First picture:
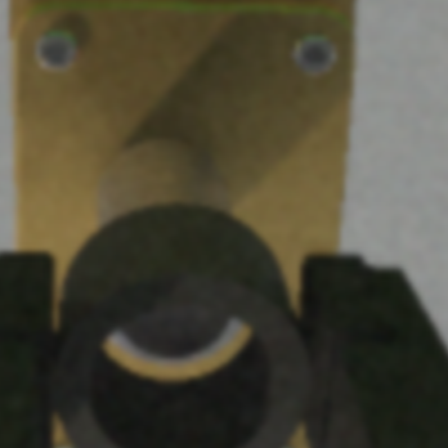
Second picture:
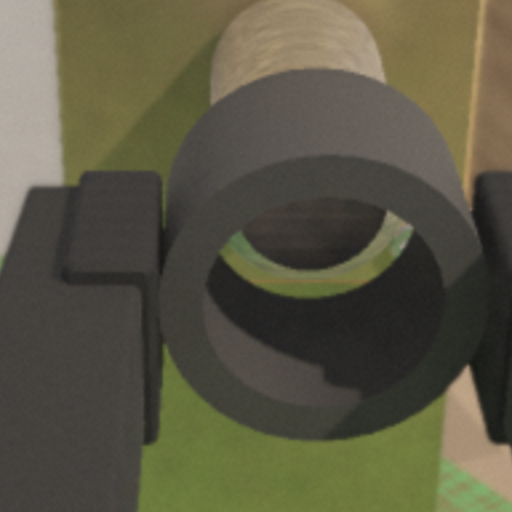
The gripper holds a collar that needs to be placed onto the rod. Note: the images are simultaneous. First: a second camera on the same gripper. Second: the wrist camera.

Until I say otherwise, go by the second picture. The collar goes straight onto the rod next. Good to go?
Yes. It's lined up and straight, so guide it straight on.
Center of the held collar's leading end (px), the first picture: x=173, y=307
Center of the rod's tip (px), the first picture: x=173, y=306
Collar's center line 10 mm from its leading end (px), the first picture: x=179, y=356
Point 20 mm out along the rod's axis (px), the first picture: x=185, y=412
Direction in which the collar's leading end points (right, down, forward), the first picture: [0.00, -0.51, 0.86]
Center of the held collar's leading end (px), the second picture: x=311, y=204
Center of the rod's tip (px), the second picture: x=311, y=203
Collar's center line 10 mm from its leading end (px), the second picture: x=318, y=264
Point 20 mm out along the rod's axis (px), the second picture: x=326, y=333
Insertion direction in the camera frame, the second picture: [0.00, -0.51, 0.86]
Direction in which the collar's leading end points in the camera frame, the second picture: [0.00, -0.51, 0.86]
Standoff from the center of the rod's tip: 0.2 mm
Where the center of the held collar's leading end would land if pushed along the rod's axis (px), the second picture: x=311, y=203
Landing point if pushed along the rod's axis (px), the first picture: x=173, y=306
